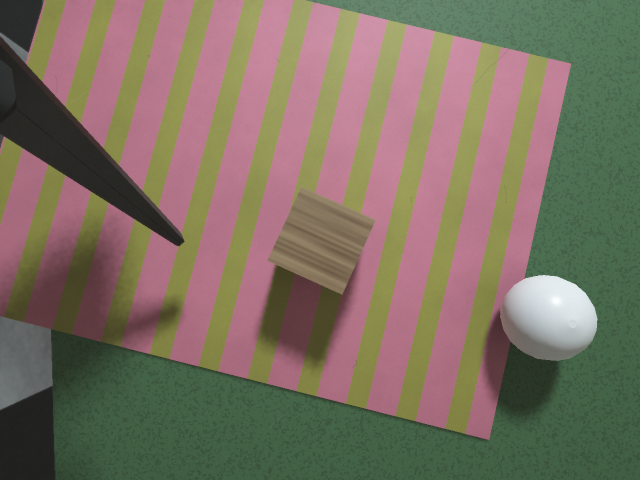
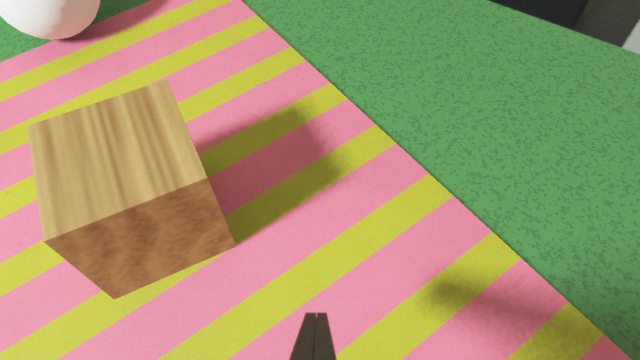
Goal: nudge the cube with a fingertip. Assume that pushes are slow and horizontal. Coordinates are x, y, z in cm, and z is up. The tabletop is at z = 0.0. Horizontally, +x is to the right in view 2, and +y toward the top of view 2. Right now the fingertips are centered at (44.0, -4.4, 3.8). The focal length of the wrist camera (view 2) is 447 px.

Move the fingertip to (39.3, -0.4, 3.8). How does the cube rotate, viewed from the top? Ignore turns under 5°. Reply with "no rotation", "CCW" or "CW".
no rotation

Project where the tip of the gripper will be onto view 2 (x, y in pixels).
(153, 187)
